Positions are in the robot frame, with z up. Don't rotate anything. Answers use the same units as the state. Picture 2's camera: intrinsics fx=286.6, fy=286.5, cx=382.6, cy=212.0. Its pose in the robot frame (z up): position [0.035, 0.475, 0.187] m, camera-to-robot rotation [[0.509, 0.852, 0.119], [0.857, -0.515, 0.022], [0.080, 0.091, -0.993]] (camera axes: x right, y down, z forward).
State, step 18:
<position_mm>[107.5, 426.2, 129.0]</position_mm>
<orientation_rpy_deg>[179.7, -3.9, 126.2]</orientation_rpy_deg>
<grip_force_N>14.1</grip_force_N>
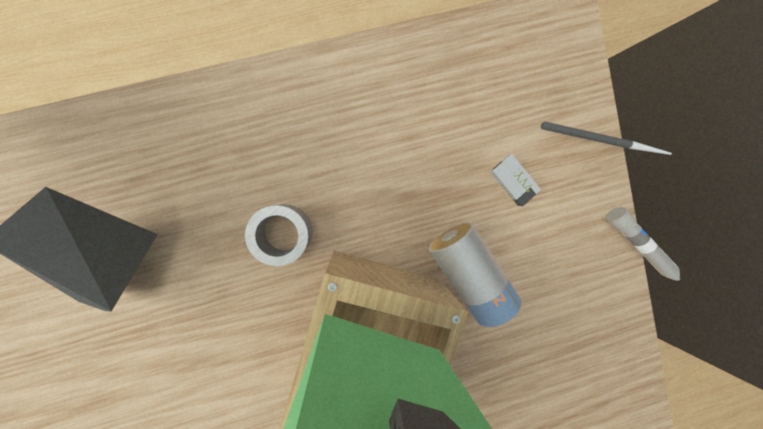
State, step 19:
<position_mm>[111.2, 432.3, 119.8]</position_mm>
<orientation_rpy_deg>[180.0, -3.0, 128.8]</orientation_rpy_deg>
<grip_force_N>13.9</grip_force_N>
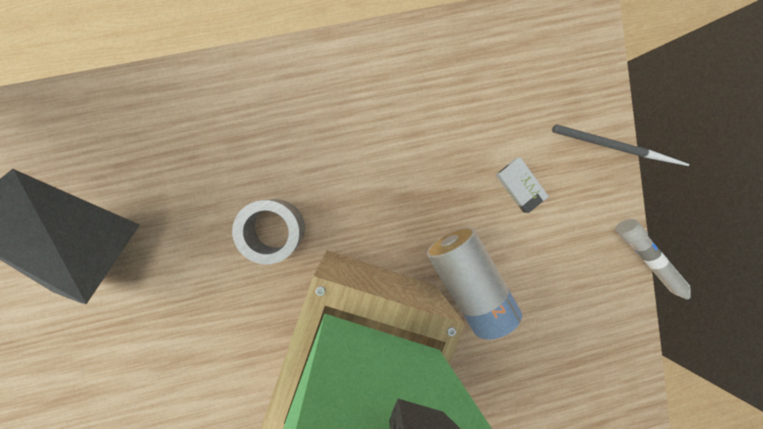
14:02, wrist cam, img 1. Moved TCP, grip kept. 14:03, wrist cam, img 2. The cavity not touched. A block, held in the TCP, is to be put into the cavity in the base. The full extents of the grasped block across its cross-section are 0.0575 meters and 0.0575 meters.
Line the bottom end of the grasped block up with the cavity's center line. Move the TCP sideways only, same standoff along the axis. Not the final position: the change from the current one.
[1.2, 1.0, 0.0]
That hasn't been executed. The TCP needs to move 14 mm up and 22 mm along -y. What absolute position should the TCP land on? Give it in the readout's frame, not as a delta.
[111.2, 410.3, 133.8]
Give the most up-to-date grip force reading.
13.9 N
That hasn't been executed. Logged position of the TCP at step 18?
[107.5, 426.2, 129.0]
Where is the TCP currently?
[111.2, 432.3, 119.8]
